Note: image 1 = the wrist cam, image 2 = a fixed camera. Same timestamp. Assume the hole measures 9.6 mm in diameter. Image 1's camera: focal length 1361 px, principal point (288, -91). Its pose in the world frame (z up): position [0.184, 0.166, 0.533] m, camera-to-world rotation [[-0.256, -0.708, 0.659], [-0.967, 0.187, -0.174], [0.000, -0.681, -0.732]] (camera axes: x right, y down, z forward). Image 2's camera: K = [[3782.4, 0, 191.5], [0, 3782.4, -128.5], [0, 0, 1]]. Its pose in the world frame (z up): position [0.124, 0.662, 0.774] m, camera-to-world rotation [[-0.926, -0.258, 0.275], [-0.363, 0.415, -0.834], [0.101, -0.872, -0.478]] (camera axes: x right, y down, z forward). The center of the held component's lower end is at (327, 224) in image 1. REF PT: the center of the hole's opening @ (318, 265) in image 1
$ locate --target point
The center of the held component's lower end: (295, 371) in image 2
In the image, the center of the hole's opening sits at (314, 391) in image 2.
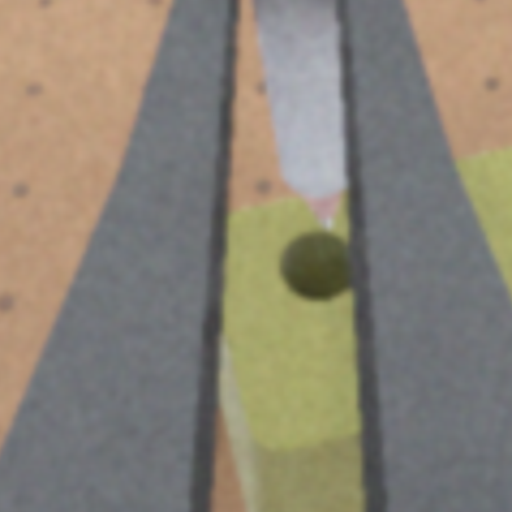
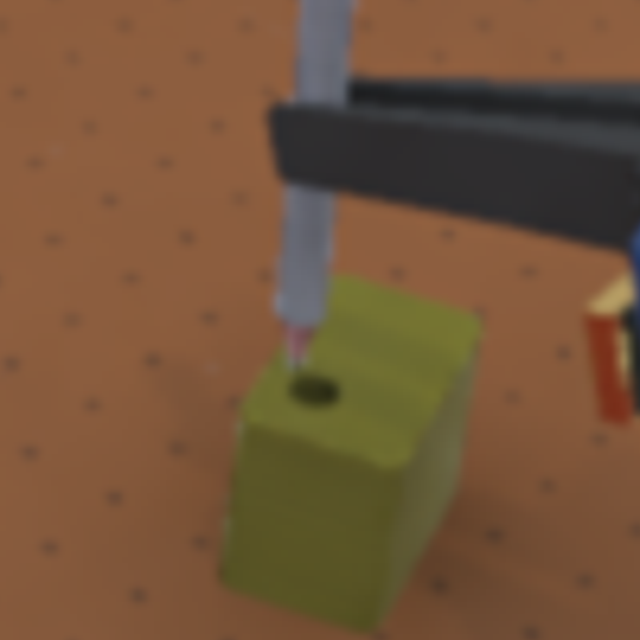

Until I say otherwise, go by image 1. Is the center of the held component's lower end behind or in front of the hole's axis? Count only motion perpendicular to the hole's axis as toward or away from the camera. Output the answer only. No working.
Behind
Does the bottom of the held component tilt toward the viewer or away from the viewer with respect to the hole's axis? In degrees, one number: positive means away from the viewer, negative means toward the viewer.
0
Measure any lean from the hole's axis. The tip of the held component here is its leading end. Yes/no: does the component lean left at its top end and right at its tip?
yes
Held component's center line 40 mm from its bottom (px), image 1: (299, 27)
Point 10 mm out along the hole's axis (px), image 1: (319, 223)
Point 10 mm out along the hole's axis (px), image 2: (321, 344)
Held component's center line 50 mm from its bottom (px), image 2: (315, 143)
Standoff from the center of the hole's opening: 1.1 mm
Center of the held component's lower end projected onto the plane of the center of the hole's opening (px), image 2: (295, 376)
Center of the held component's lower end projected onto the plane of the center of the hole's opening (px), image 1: (326, 229)
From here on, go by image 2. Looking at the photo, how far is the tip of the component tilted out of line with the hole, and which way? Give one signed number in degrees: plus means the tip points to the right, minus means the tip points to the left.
2°
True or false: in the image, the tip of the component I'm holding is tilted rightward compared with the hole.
True
